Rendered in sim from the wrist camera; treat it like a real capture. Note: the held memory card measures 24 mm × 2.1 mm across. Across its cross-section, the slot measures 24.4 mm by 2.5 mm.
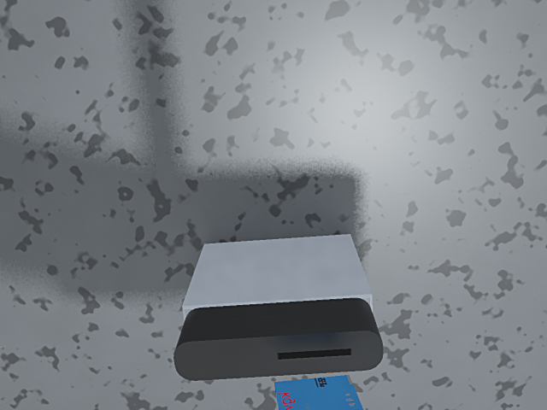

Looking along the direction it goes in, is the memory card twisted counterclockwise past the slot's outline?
No.
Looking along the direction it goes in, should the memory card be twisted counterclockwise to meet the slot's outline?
Yes.
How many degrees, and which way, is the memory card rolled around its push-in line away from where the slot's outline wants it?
3° clockwise.
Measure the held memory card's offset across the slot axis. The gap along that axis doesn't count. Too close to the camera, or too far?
Too far.
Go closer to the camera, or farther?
Closer.
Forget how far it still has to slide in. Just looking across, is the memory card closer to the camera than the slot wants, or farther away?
farther away
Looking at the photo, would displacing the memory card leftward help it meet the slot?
No
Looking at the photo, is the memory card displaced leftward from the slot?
Yes
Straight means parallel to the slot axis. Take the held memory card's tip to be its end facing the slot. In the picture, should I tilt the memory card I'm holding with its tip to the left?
No
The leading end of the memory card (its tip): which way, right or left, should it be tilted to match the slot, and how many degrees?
Right, 7°
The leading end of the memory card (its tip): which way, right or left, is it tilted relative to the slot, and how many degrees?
Left, 7°
